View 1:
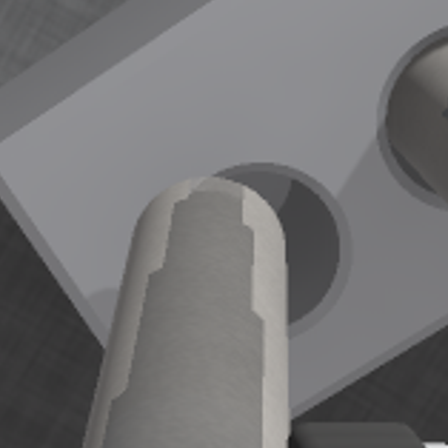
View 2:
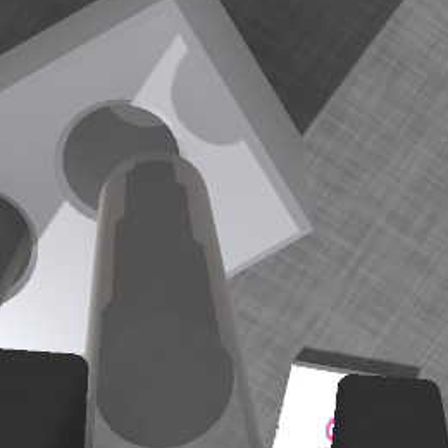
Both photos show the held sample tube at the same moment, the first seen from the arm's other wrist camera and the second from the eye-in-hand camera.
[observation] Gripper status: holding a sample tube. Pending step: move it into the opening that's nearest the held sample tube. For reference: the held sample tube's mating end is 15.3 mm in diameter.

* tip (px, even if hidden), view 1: (208, 248)
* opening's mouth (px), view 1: (257, 255)
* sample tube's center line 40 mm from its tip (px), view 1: (191, 399)
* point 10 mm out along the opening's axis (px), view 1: (267, 279)
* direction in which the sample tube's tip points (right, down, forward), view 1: [0.15, -0.36, 0.92]
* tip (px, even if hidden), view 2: (154, 201)
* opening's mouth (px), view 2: (120, 163)
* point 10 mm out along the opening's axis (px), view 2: (112, 187)
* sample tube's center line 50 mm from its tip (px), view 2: (163, 360)
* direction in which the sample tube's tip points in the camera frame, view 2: [-0.18, -0.09, 0.98]
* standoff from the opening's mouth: 7.7 mm
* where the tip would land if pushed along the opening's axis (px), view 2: (158, 181)
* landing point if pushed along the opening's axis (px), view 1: (202, 230)
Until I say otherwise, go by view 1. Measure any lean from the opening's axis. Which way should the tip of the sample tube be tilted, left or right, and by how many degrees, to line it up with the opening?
Left, 6 degrees
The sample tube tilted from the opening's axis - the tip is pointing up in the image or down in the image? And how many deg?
up, 4°
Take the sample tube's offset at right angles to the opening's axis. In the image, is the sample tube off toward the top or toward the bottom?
Top
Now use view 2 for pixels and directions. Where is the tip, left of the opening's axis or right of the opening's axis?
right
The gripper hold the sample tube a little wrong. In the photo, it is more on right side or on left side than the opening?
Right side
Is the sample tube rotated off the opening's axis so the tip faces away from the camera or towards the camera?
away
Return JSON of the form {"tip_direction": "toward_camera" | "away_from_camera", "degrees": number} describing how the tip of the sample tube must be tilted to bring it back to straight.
{"tip_direction": "toward_camera", "degrees": 5}
